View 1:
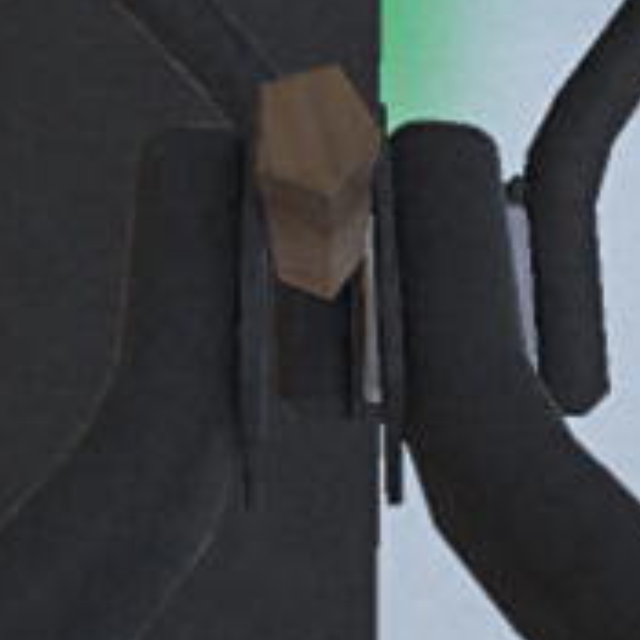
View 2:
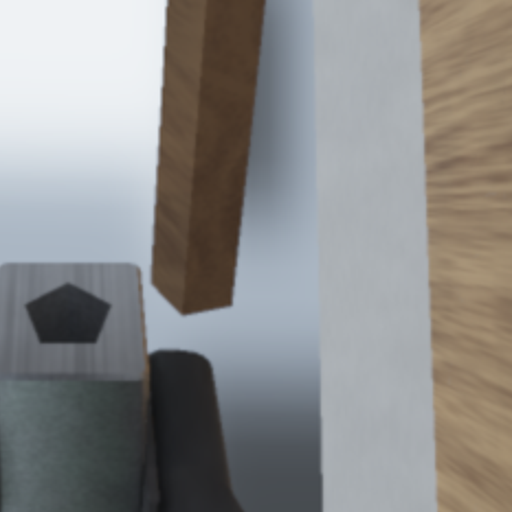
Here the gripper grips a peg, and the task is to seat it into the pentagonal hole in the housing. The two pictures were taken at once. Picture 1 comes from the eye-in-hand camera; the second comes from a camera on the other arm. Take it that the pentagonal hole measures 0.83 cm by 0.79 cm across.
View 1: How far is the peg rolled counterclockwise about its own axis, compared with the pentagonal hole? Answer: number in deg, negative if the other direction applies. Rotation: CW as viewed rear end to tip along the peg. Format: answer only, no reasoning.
15
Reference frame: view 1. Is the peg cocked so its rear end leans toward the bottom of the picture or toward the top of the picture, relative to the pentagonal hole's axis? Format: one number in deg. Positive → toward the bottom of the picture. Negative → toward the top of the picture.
-1
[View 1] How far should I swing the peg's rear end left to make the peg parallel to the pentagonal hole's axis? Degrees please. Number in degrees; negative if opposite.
0
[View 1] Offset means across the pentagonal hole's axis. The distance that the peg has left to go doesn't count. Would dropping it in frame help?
Yes
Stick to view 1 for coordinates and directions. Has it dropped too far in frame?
No
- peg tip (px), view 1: (318,252)
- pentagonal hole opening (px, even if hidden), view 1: (449,295)
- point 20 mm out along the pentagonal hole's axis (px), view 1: (465,270)
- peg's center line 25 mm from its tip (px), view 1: (316,206)
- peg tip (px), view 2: (194,288)
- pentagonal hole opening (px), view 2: (68,314)
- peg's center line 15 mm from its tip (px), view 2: (205,154)
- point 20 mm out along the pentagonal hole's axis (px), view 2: (68,142)
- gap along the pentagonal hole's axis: 6 mm
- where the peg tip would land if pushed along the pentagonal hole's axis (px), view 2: (190,339)
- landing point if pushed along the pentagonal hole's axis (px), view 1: (318,260)
